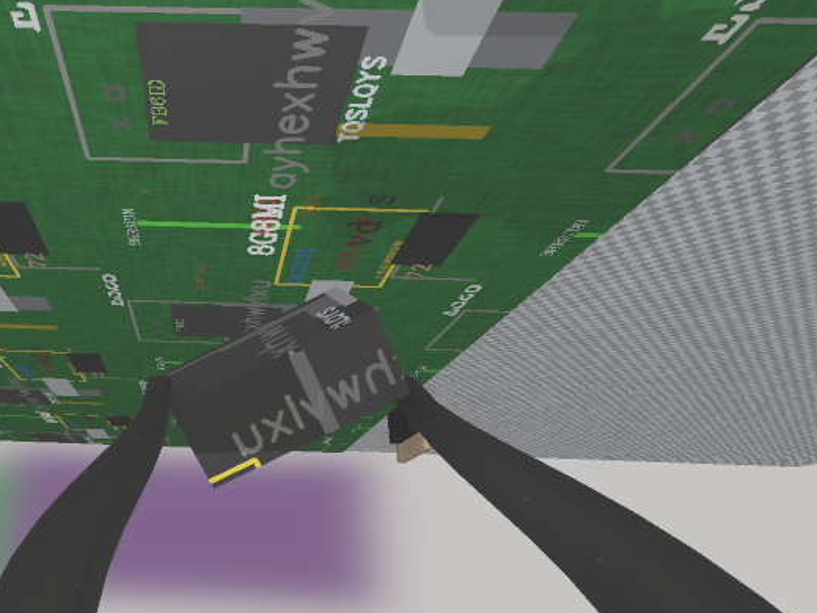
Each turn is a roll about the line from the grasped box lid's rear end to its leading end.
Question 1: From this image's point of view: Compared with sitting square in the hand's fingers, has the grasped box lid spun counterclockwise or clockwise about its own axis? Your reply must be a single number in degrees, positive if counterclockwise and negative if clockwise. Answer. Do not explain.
26

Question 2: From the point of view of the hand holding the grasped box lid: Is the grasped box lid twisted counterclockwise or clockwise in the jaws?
Counterclockwise

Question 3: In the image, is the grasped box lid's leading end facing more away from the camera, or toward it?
Away

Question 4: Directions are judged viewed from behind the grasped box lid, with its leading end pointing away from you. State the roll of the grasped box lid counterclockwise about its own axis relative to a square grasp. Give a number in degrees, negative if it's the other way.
26
